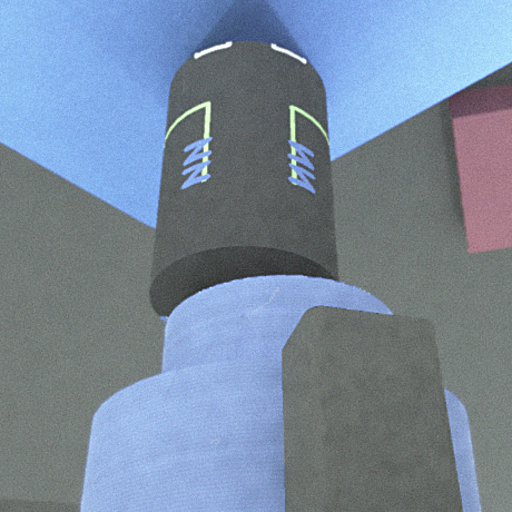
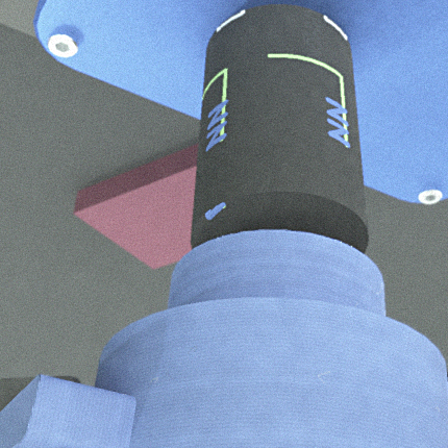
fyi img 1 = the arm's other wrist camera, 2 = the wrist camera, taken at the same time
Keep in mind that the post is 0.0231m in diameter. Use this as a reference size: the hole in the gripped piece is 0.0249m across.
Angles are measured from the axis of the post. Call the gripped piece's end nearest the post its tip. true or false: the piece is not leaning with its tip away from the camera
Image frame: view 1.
true
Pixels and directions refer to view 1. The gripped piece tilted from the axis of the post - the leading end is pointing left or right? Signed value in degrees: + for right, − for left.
1
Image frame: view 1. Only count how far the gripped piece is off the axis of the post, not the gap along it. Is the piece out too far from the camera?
Yes
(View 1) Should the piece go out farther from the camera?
No
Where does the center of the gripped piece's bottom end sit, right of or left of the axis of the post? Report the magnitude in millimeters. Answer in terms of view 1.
Right, 4.4 mm
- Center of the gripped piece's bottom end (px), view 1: (281, 331)
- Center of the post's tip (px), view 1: (245, 299)
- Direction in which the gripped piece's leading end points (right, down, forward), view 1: [-0.03, -0.81, 0.59]
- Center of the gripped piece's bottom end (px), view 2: (278, 285)
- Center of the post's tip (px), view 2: (280, 243)
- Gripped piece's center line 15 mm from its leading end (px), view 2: (273, 398)
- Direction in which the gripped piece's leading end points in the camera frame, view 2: [0.01, -0.77, 0.63]
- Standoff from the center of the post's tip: 3.6 mm
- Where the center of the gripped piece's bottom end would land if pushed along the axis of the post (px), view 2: (277, 261)
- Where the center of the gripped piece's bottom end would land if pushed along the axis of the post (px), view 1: (281, 305)
